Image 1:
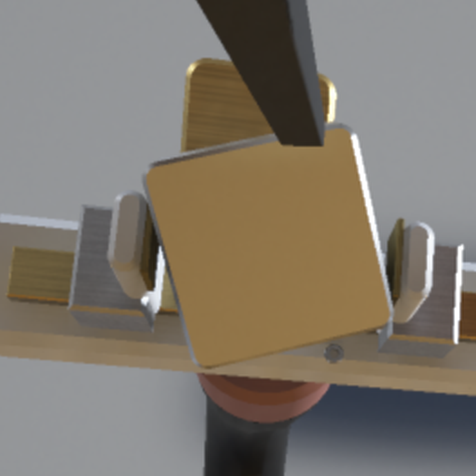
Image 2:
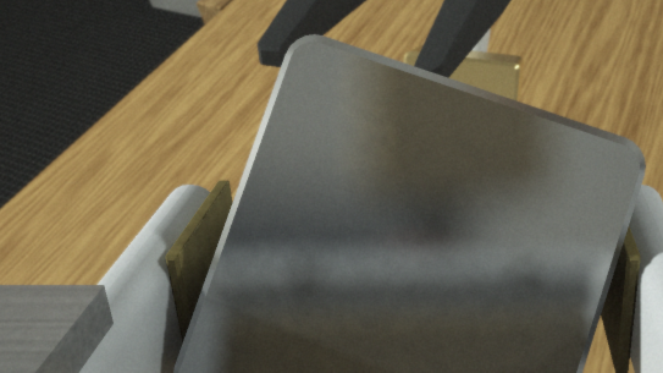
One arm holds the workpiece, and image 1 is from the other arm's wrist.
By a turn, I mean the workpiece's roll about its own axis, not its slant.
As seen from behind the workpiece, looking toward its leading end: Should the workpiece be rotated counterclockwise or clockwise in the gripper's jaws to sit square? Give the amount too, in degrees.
Counterclockwise, 19°
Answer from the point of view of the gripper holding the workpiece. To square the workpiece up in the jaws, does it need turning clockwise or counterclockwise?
Counterclockwise
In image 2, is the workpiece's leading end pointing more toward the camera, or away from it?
Away
